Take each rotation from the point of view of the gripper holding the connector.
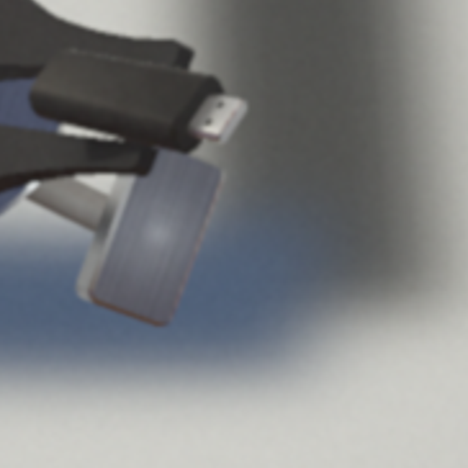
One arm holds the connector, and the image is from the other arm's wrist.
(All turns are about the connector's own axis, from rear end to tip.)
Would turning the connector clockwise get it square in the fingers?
Yes
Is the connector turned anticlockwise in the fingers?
Yes
